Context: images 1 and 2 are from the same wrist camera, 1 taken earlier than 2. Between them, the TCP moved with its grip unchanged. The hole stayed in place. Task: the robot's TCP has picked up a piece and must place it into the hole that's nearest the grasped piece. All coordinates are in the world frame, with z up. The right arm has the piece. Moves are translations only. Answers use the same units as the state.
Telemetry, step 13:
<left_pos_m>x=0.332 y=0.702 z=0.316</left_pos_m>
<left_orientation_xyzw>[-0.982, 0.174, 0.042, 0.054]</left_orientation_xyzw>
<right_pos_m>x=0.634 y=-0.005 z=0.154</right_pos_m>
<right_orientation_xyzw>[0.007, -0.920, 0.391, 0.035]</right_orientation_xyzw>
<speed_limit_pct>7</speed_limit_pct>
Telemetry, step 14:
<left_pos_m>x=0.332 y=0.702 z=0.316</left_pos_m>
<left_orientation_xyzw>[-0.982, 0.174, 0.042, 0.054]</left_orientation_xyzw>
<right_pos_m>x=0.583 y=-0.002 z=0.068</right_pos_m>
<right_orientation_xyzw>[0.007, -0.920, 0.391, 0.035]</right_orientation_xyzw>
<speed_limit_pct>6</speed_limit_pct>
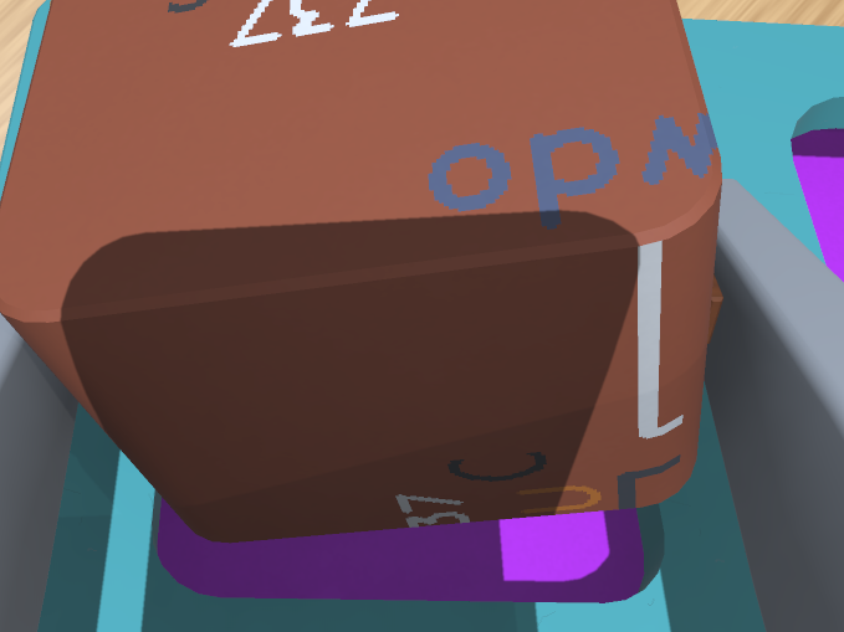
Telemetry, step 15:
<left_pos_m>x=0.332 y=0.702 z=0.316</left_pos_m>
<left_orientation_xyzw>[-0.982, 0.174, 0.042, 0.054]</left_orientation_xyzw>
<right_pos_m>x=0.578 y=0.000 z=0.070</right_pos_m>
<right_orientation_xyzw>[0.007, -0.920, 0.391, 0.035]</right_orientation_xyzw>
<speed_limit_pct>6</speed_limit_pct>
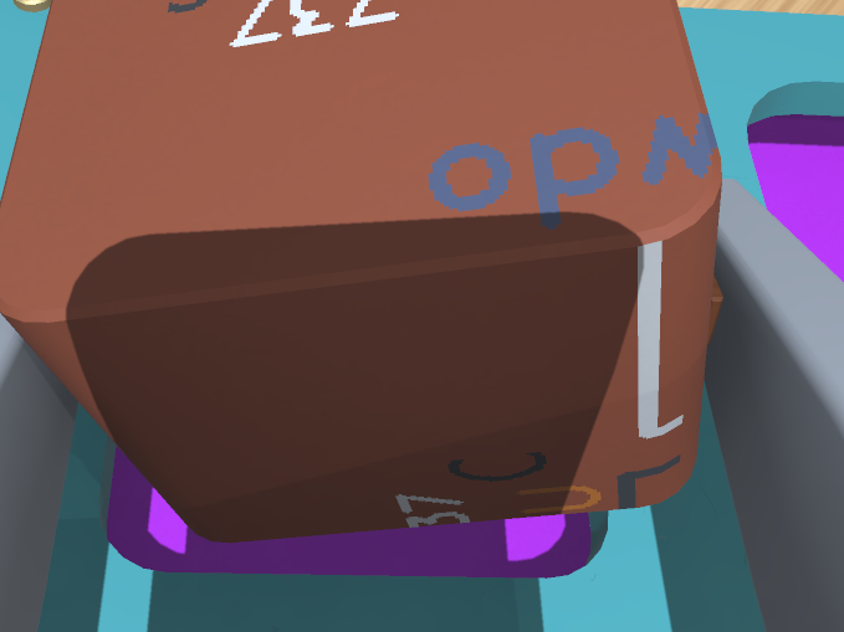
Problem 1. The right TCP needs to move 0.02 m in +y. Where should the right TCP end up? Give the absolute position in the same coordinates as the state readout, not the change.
x=0.578 y=0.020 z=0.070

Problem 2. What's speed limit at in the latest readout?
6%
